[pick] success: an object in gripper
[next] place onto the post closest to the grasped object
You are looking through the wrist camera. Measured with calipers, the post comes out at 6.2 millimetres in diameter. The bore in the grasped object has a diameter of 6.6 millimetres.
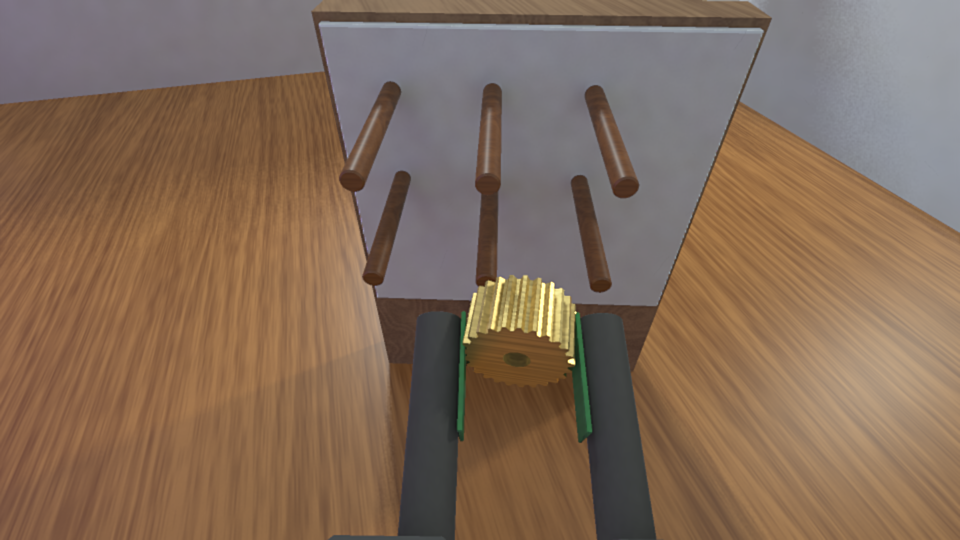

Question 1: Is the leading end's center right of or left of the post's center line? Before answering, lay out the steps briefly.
Leading end at [522, 309], post at [486, 282]
Gap along the axis ≈ 13.9 mm
Pushed straight on, it lands at [521, 271]
Its miss has a component of 35.2 px right
Scale that way ≈ 3.57 px/mm
Offset = 35.2 / 3.57 = 9.9 mm
Answer: Right
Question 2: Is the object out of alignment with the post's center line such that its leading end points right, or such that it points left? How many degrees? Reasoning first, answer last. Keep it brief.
Leading end at [522, 309]
10 mm back along its center line: [518, 342]
If it were straight, that would be at [523, 340]
The difference has a component of 5.0 px left
At about 4.17 px/mm, that's 5.0 / 4.17 = 1.2 mm
Its back end leans asin(1.2 / 10) = 7° that way, so its leading end points right
Answer: 7° right
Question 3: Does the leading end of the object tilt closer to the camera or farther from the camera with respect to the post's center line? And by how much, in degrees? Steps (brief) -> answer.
If it were straight, the object would be seen about 48° from end-on
It's seen about 54° from end-on
Its back end leans 54 - 48 = 6° farther from the camera, so its leading end points closer to the camera
Answer: 6° closer
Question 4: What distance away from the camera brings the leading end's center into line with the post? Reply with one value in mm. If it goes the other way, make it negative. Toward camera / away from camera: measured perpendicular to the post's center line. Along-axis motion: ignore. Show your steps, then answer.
Leading end at [522, 309], post at [486, 282]
Gap along the axis ≈ 13.9 mm
Pushed straight on, it lands at [521, 271]
Its miss has a component of 11.3 px closer to the camera
Scale that way ≈ 2.56 px/mm
Offset = 11.3 / 2.56 = 4.4 mm
Answer: +4.4
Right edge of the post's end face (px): [495, 282]
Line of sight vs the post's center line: 45°
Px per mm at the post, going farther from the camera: 2.5
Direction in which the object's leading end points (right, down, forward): [0.16, -0.75, 0.65]
